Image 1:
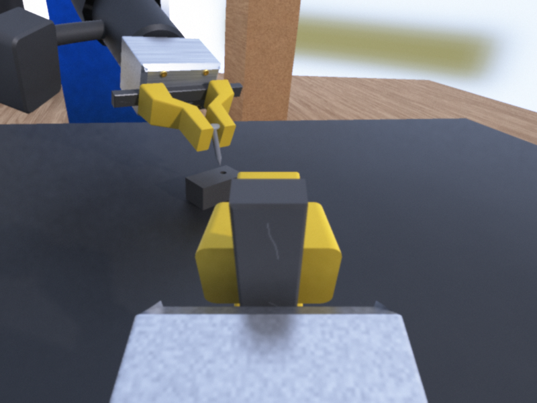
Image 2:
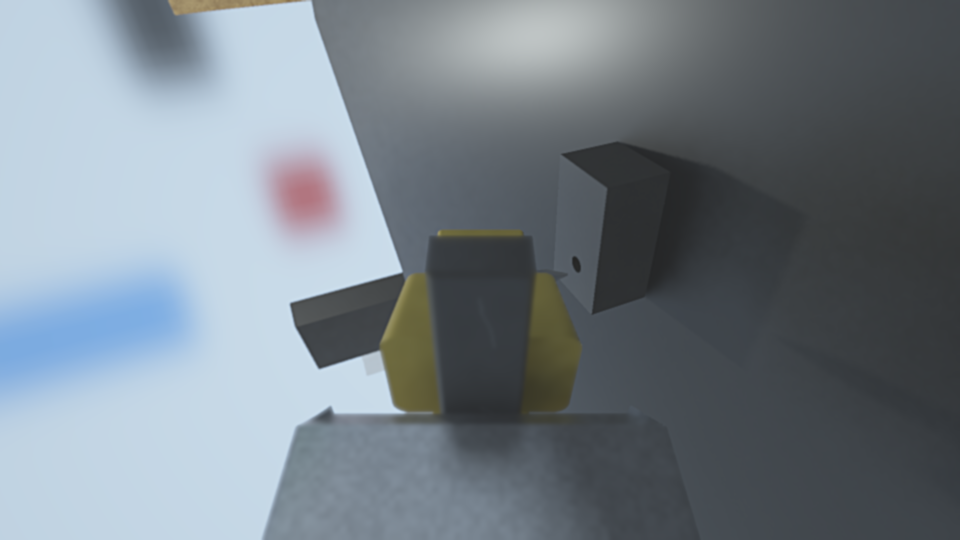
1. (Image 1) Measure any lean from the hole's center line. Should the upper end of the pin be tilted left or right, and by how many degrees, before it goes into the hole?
Right, 10 degrees
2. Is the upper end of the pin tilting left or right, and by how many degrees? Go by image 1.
Left, 10 degrees
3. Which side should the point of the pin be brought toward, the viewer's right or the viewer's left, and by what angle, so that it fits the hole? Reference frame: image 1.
The viewer's left, 10°
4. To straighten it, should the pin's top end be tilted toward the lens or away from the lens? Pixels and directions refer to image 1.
Away from the lens, 6 degrees.
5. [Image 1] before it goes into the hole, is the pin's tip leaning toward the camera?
no
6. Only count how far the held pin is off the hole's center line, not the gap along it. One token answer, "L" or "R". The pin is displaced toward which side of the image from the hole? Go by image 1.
L
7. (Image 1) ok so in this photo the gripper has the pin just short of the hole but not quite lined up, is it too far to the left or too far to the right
too far to the left
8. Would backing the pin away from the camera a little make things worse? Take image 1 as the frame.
Yes
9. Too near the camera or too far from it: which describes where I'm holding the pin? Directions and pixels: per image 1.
Too far from it.
